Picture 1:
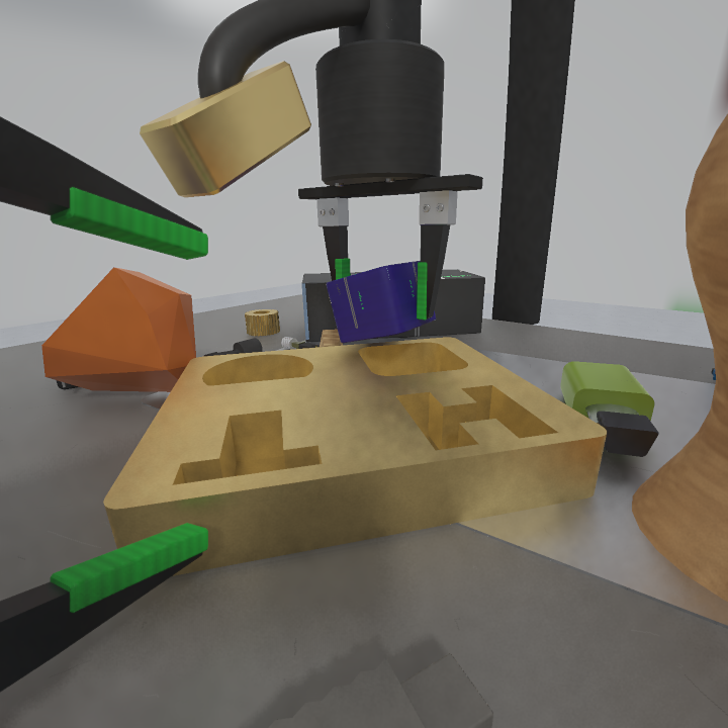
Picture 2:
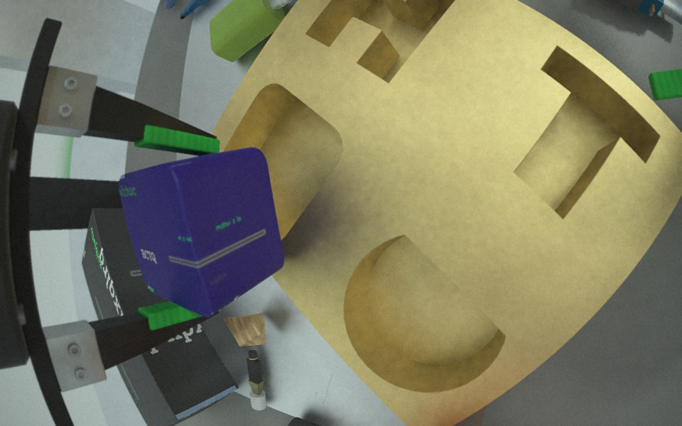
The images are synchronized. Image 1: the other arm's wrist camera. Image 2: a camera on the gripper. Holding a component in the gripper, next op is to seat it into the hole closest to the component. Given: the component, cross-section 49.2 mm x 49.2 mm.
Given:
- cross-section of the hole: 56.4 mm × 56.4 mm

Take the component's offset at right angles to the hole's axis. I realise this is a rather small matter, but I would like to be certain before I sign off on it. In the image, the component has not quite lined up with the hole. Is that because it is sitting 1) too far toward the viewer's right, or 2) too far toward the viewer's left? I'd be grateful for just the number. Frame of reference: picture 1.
2
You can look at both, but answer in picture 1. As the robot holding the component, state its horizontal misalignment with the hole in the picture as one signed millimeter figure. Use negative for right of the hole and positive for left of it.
+13.2 mm
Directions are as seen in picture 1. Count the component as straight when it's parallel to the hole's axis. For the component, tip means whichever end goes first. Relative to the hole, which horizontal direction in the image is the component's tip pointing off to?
Right
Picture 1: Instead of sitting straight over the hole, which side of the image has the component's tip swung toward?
Right
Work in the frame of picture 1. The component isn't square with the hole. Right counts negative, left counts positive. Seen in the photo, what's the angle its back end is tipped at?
13°
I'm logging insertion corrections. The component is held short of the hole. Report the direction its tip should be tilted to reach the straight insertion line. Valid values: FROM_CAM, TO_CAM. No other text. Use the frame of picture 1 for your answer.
FROM_CAM
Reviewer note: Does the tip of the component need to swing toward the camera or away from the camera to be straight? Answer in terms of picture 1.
The tip needs to swing 9° away from the camera.
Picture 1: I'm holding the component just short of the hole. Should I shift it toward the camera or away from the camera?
I should shift it toward the camera.
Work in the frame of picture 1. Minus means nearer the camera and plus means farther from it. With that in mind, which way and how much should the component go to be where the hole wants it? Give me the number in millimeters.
-20.5 mm
